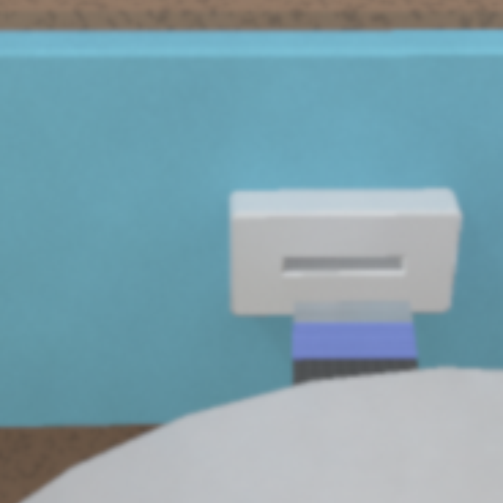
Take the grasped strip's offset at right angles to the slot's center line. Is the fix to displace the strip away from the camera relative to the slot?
No
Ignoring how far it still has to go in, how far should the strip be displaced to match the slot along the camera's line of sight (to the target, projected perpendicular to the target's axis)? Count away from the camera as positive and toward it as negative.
-1.6 mm
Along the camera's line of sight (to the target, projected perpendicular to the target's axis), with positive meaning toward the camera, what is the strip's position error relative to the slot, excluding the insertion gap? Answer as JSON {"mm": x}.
{"mm": -1.6}
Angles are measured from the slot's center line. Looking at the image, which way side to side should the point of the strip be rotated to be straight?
Left
